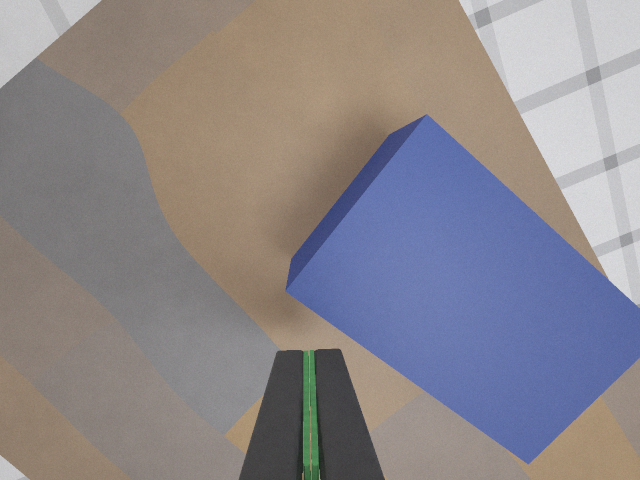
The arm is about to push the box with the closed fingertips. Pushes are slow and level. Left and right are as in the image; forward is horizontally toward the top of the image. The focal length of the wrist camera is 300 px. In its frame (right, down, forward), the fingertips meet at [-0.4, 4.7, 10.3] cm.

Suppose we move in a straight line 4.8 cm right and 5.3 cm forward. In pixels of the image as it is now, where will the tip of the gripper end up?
[461, 221]

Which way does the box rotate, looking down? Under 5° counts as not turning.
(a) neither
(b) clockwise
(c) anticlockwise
b

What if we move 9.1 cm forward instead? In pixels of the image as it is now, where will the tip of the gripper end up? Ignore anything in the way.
[307, 89]

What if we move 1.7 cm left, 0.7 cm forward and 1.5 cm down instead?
[265, 336]

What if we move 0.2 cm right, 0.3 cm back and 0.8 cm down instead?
[315, 368]

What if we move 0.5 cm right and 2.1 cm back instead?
[323, 428]

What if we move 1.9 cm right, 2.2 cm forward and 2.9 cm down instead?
[354, 286]

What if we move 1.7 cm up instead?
[310, 414]

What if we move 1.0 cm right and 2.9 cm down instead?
[332, 333]
